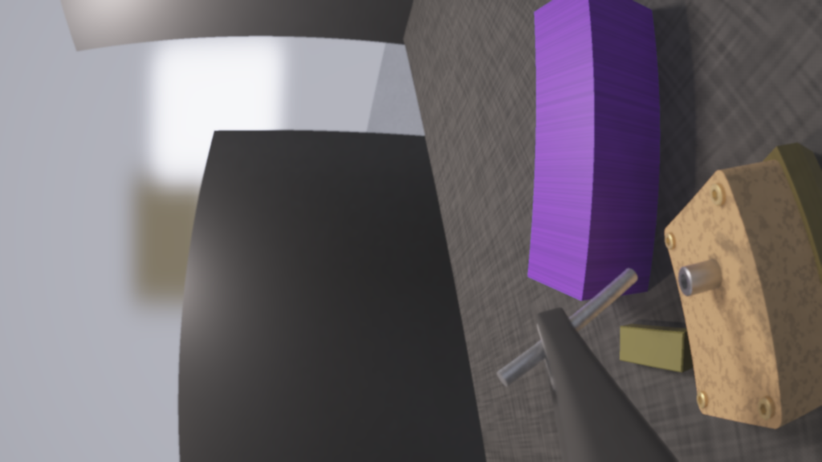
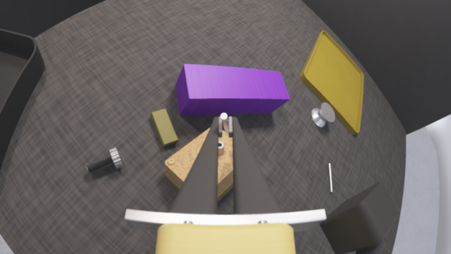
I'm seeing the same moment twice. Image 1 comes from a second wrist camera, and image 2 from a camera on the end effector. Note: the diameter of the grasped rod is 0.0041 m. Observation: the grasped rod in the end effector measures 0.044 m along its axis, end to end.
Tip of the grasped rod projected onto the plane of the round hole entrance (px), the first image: (685, 261)
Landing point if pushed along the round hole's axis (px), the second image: (226, 144)
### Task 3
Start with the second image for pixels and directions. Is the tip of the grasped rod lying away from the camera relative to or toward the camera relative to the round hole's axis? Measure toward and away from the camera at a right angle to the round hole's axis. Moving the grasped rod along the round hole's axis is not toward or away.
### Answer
Away
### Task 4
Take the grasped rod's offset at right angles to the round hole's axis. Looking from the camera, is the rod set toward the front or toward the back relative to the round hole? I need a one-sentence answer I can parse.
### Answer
It is set toward the back.
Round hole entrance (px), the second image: (219, 144)
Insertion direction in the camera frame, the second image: [-0.04, 0.70, 0.71]
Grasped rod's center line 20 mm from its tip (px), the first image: (580, 319)
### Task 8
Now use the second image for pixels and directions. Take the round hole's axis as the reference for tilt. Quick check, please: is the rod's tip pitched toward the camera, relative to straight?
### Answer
No
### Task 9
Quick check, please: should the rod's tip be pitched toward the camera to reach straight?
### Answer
Yes
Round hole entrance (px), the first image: (684, 282)
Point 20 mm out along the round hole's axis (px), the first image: (621, 297)
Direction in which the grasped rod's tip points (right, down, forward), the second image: [0.06, 0.24, 0.97]
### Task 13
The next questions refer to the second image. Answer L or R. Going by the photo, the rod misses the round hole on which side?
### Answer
R
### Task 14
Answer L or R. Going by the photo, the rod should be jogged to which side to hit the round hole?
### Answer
L
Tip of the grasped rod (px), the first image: (631, 275)
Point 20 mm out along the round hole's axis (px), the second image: (219, 129)
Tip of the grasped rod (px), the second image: (227, 131)
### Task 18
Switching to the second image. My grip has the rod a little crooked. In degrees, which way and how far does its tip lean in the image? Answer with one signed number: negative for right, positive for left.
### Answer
-5°
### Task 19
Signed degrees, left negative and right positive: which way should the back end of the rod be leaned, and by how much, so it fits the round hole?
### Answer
+5°
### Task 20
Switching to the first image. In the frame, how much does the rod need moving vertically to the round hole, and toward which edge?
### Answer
5.2 mm, toward the bottom edge
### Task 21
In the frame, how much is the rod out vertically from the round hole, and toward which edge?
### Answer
5.2 mm, toward the top edge
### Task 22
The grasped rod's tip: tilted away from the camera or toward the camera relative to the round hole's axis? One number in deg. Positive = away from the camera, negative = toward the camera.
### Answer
21
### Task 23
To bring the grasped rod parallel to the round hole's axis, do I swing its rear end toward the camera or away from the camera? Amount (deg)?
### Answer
21° away
